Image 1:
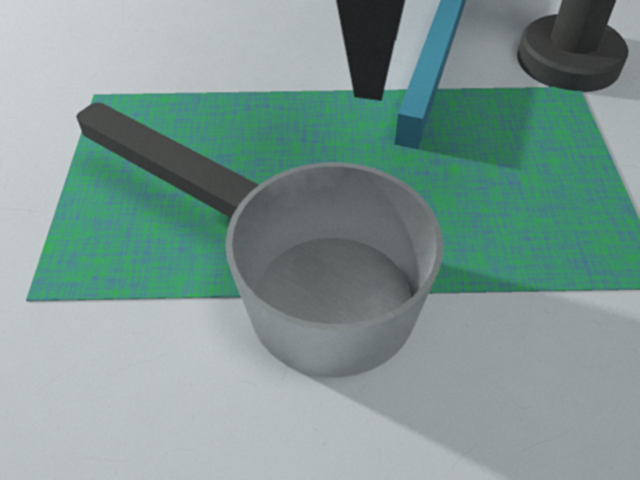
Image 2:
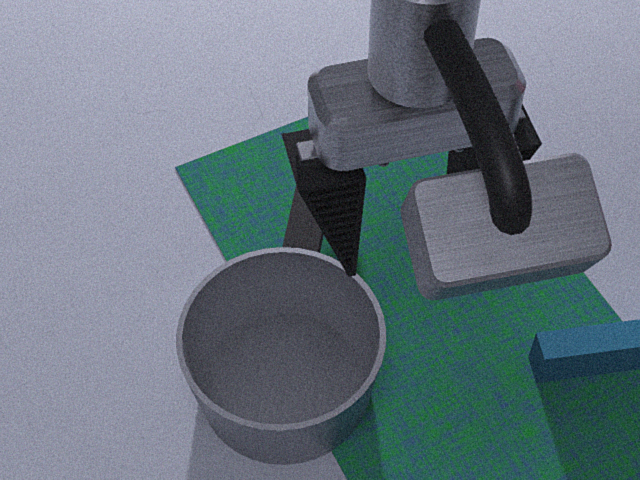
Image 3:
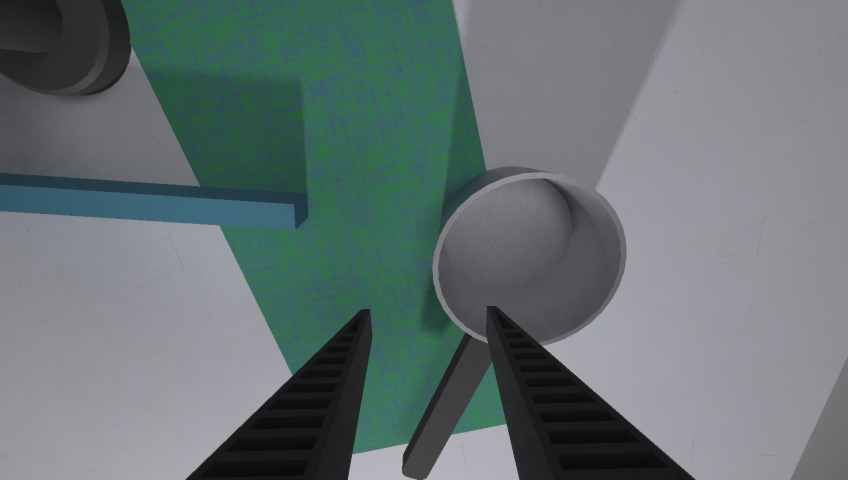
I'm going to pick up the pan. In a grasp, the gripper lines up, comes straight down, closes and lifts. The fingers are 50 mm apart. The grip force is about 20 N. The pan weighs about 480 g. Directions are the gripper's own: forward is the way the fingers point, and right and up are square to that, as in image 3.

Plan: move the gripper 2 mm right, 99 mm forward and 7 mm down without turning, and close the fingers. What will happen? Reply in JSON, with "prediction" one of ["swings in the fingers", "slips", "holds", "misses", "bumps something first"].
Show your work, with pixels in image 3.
Open fingertips: [393, 251] and [465, 249]
Their height above the table: 35 mm
Way in: clear.
The fingers overlap it by 29 mm from their tips.
Width at the pads: 6 mm
Once gripped, the pads press on it head-on.
Weight: about 480 g
Center of mass: [507, 259], 53 mm horizontally from the middle of where it's gripped
The pads can hold that.
Answer: {"prediction": "holds"}
